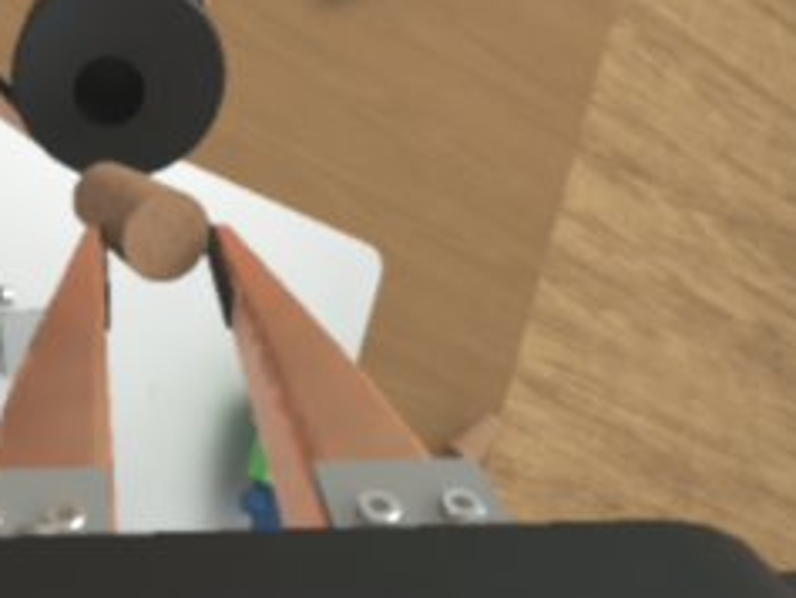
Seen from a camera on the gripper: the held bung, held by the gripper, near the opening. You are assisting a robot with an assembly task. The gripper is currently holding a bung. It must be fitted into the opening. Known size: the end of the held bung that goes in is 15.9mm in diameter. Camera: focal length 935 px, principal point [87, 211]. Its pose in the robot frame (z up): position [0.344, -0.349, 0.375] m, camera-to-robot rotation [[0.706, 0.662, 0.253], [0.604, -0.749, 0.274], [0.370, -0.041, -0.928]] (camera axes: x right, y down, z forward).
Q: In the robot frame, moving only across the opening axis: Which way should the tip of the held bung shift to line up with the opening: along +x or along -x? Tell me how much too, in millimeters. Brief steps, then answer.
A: Move right ≈ 3.2 mm, along [0.63, 0.67, 0.40]
Move to the far side ≈ -14.7 mm, along [0.78, -0.54, -0.32]
x: 3.2 × 0.63 + -14.7 × 0.78 = -9.4 mm
=> -x, 9.4 mm
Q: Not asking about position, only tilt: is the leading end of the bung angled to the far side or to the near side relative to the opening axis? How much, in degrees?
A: far side, 3 deg
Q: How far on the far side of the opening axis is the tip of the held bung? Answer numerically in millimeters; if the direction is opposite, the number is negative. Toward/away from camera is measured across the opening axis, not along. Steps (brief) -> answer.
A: Leading end at [104, 197], opening at [109, 91]
Gap along the axis ≈ 29.1 mm
Pushed straight in, it lands at [101, 155]
Its miss has a component of 62.2 px to the far side
Scale that way ≈ 4.24 px/mm
Offset = 62.2 / 4.24 = 14.7 mm
=> 14.7
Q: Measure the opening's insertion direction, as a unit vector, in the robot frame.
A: [0.00, 0.51, -0.86]
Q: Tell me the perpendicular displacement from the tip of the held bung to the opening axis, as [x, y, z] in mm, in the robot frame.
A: [-9.4, 10.1, 6.0]
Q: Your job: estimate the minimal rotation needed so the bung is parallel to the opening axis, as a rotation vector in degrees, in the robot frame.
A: [18, -10, -6]
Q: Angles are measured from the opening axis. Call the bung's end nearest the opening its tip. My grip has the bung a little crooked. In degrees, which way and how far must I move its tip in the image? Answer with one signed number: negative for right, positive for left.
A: -21°
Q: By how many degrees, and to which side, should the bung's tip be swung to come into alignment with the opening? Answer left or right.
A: 21 degrees, right
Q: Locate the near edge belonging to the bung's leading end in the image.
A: [100, 163]
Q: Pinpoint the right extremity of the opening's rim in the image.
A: [145, 88]
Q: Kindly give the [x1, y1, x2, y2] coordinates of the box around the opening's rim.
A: [73, 56, 145, 126]
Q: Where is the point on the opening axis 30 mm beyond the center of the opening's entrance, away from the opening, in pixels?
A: [113, 126]
